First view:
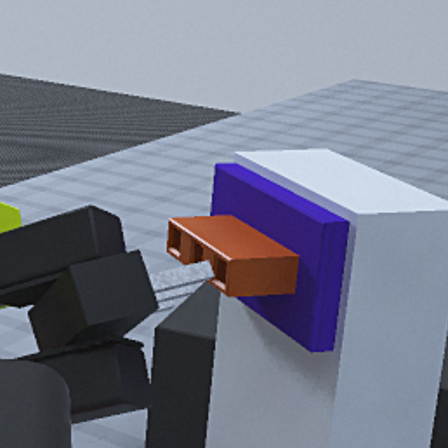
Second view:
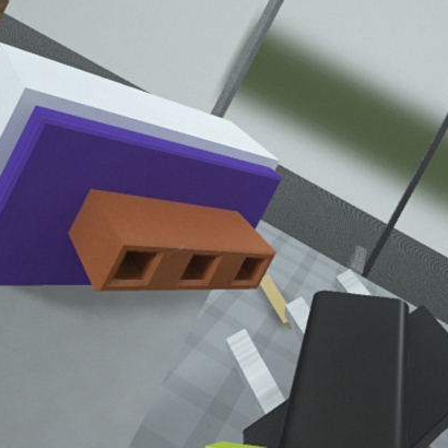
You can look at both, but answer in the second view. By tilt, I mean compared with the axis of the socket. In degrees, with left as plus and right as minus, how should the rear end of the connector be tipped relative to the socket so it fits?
-6°

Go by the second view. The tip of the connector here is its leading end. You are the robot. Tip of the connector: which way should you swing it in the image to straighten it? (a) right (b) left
b

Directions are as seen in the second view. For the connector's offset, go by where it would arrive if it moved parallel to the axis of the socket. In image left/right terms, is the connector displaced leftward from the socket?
No

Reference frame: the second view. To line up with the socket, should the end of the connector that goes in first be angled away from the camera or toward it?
away

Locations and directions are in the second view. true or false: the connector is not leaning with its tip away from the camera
true

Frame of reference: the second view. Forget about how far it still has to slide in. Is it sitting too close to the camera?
No

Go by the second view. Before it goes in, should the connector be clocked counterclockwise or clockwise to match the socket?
clockwise

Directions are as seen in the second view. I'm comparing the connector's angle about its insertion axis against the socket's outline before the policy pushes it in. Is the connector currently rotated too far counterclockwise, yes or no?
Yes.

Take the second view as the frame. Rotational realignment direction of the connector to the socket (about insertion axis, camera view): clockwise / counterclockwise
clockwise
